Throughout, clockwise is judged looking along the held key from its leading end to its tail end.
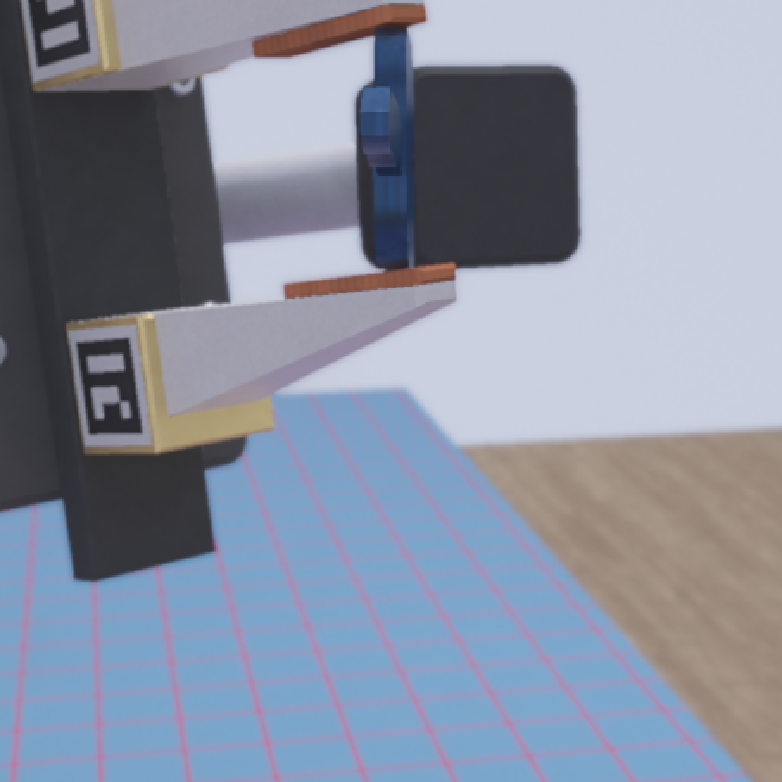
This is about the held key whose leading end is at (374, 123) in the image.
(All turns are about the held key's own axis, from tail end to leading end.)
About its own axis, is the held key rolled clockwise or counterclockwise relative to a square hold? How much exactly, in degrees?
Clockwise, 6°
